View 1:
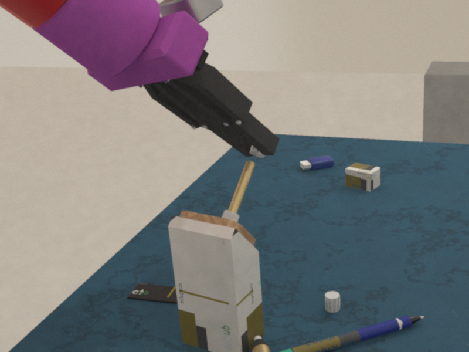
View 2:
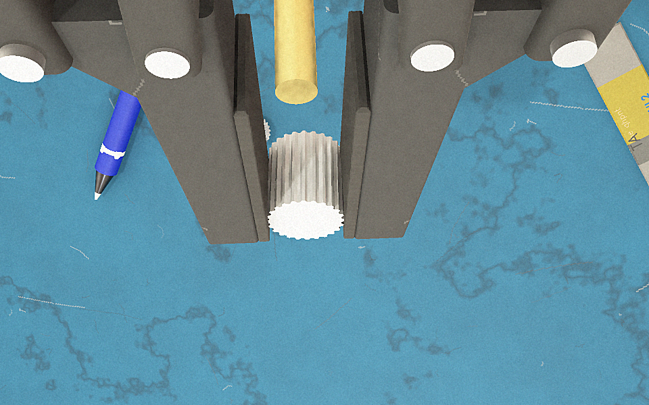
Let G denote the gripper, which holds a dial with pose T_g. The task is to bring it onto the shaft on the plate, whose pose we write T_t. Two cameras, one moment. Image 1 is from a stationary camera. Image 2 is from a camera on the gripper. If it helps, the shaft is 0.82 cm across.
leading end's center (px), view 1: [256, 154]
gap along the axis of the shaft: 11 mm
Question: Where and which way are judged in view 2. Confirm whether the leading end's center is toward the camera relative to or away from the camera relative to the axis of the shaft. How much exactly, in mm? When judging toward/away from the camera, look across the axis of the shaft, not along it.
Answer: away, 4 mm
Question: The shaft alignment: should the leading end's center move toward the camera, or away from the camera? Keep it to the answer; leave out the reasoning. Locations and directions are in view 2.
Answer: toward
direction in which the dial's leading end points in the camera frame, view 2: [-0.01, -0.85, 0.53]
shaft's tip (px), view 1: [250, 162]
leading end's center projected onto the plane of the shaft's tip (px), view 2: [304, 104]
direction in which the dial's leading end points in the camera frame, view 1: [-0.29, 0.92, -0.25]
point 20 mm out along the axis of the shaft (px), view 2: [299, 184]
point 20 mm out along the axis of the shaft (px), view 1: [258, 143]
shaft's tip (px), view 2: [296, 91]
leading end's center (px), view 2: [305, 153]
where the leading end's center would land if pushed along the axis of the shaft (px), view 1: [252, 165]
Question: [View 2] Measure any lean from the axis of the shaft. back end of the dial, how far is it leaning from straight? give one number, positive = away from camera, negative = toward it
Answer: -5°
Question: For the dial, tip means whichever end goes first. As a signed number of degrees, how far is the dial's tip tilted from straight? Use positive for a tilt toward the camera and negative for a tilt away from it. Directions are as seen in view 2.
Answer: -5°
